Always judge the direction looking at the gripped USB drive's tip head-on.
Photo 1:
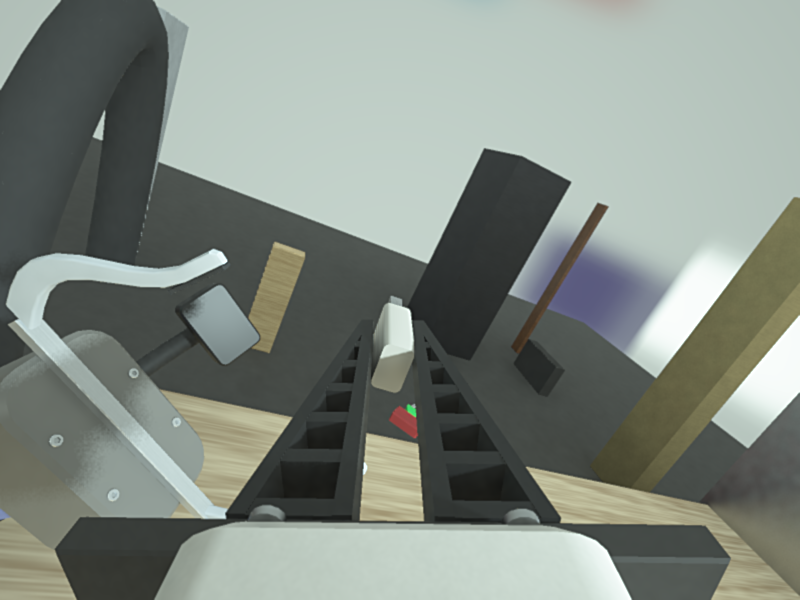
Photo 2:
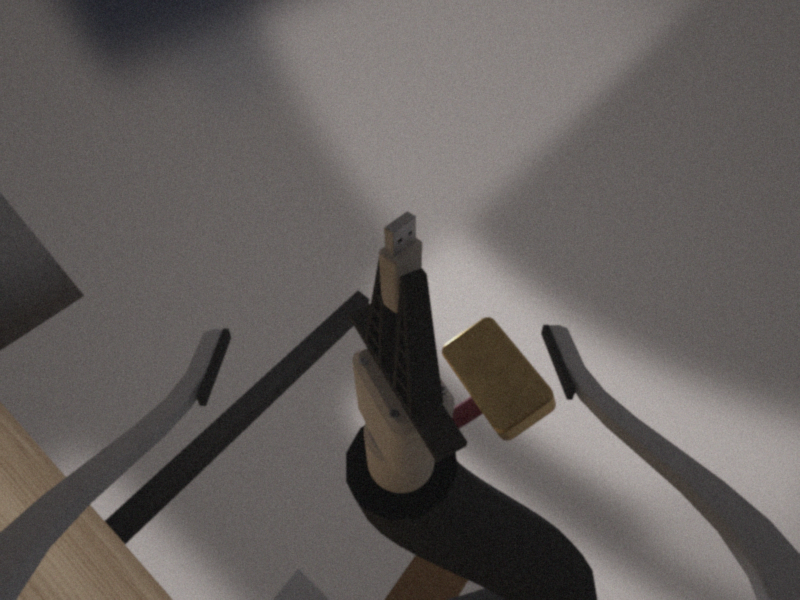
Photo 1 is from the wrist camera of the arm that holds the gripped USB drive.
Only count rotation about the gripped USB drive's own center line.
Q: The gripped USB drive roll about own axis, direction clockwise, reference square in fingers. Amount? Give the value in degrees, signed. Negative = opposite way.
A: -18
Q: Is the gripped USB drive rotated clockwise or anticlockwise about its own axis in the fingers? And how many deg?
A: 18 degrees anticlockwise
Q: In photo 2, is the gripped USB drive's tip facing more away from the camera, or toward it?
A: Toward
